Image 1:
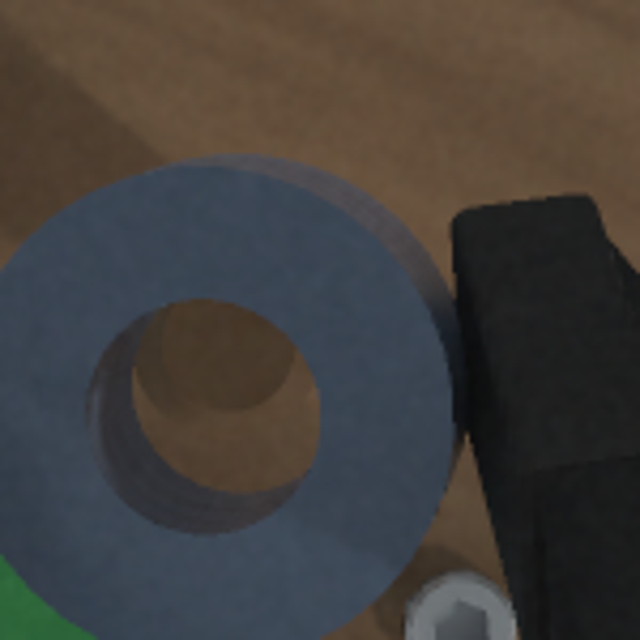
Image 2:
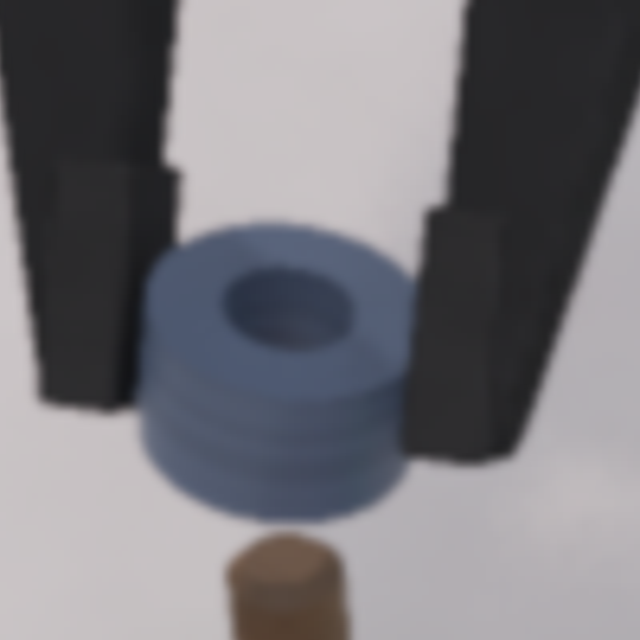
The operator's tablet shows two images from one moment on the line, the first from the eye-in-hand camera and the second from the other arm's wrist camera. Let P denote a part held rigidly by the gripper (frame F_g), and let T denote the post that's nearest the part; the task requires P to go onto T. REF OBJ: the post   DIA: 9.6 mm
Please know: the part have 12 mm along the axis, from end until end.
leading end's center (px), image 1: (240, 384)
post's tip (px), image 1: (228, 345)
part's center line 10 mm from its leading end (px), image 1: (209, 411)
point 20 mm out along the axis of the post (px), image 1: (244, 381)
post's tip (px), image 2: (283, 557)
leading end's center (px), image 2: (276, 437)
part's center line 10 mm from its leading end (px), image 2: (286, 332)
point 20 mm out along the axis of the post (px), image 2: (262, 344)
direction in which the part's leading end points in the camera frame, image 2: [-0.15, 0.66, 0.74]
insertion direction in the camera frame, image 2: [0.02, 0.69, 0.72]
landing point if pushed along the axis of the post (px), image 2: (287, 549)
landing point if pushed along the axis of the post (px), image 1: (231, 364)

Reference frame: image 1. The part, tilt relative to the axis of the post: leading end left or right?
right

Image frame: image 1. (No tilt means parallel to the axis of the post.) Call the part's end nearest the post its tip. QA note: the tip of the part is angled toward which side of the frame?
Right

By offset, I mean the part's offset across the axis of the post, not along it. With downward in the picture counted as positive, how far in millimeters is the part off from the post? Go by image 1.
+1 mm

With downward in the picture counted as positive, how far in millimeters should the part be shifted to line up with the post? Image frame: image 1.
-1 mm
